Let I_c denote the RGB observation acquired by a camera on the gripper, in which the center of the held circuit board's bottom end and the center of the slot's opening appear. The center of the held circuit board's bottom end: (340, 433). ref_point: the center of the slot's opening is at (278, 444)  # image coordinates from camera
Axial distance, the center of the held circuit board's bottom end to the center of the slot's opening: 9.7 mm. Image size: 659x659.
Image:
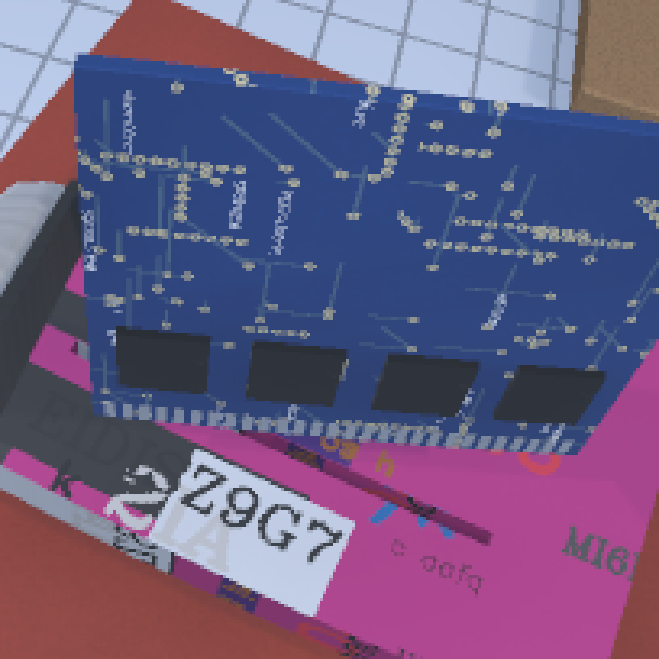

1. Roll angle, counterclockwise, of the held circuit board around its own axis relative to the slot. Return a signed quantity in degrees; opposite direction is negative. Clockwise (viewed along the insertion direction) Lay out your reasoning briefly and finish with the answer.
Across its leading end, its midline runs from (102, 410) to (568, 450)
Matched to the slot, that would run from (128, 338) to (559, 525)
So it's rolled about 21° counterclockwise
=> +21

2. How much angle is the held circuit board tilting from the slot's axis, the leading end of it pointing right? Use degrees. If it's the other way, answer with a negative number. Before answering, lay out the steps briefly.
Leading end at (340, 433)
50 mm back along its center line: (423, 172)
If it were straight, that would be at (450, 165)
The difference has a component of 23.8 px left
At about 11.8 px/mm, that's 23.8 / 11.8 = 2.0 mm
Its top leans asin(2.0 / 50) = 2° that way, so its leading end points right
=> +2

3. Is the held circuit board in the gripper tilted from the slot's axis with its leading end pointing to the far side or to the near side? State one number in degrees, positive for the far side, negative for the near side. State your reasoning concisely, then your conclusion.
Leading end at (340, 433)
50 mm back along its center line: (423, 172)
If it were straight, that would be at (450, 165)
The difference has a component of 14.8 px to the near side
At about 8.69 px/mm, that's 14.8 / 8.69 = 1.7 mm
Its top leans asin(1.7 / 50) = 2° that way, so its leading end points to the far side
=> +2

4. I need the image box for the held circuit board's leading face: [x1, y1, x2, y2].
[101, 404, 569, 456]

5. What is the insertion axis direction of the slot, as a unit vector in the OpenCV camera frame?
[-0.21, 0.60, 0.77]

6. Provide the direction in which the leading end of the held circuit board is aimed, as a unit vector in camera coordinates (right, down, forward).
[-0.17, 0.59, 0.79]

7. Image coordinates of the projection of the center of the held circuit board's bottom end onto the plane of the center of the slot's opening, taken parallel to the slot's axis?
(325, 468)

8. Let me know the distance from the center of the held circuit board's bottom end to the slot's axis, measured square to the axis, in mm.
6.7 mm
